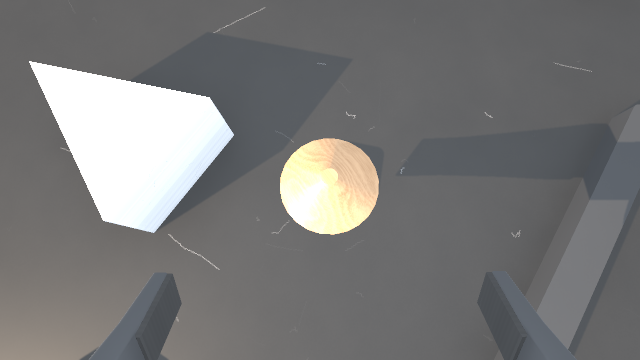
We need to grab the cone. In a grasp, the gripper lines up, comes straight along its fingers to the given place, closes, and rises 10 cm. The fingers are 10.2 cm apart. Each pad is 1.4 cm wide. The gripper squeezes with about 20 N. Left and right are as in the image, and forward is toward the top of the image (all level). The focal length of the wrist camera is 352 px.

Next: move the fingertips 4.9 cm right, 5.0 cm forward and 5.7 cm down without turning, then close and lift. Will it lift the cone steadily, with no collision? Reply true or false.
false

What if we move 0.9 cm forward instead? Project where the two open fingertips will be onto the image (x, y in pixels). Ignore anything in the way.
(180, 260) and (477, 259)

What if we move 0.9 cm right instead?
(203, 288) and (508, 287)
